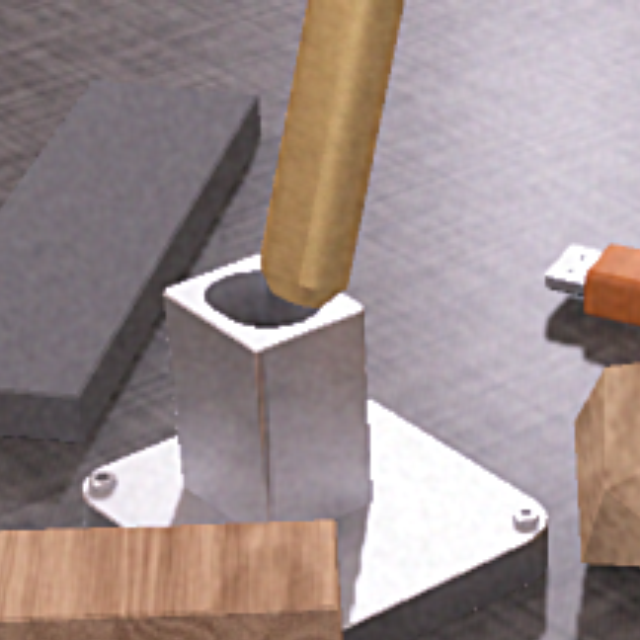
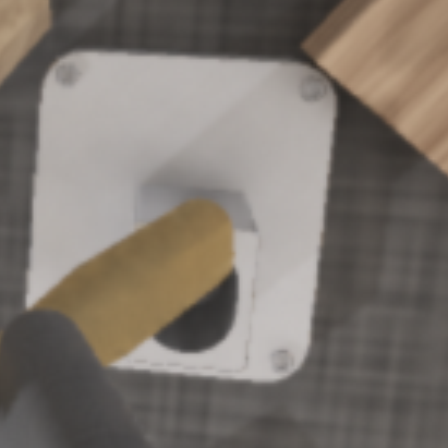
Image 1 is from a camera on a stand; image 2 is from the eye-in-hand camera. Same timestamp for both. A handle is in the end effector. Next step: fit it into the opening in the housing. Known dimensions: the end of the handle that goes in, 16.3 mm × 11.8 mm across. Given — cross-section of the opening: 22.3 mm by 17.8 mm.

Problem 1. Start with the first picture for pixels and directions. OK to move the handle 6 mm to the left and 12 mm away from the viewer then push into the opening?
No. Tilt the handle's back end 14° to the left and 13° toward the viewer, pivoting on its leading end. Roll it 9° clockwise, as seen from its back end. Then make that move, and push it straight in.
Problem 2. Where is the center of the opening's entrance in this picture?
[263, 298]
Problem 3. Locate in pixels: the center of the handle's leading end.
[298, 298]
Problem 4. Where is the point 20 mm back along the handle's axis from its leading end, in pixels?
[321, 183]
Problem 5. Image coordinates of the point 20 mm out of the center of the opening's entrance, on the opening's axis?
[255, 193]
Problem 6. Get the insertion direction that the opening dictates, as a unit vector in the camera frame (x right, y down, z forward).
[-0.05, 0.79, 0.62]
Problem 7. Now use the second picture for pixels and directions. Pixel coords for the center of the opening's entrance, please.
[189, 297]
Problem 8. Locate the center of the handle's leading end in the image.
[208, 237]
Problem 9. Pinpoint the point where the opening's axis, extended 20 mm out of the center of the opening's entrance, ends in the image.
[192, 326]
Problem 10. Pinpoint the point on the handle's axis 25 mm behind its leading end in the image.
[162, 269]
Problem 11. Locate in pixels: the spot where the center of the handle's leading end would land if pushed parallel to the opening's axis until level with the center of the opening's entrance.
[207, 230]
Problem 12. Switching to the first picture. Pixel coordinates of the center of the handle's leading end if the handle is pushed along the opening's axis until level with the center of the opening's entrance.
[301, 331]
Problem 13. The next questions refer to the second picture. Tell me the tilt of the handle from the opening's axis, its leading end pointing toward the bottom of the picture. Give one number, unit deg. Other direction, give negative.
-2
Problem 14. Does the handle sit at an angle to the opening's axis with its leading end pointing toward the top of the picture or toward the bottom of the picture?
up
